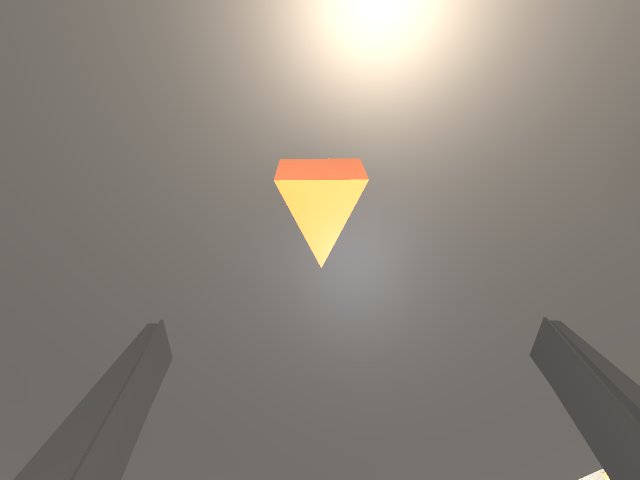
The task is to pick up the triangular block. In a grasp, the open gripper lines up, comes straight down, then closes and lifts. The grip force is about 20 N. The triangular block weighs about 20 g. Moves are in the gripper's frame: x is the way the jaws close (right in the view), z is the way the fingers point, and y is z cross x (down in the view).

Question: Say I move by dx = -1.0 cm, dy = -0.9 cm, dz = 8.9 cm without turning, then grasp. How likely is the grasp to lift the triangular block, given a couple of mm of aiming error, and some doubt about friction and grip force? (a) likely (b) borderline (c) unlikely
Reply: a

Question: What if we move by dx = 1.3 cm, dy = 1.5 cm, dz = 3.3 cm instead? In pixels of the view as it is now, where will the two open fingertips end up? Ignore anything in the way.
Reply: (248, 305) and (510, 303)

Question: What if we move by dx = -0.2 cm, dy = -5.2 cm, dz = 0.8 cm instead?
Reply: (120, 114) and (576, 115)

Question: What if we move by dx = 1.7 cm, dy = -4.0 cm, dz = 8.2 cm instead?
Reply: (264, 114) and (495, 115)
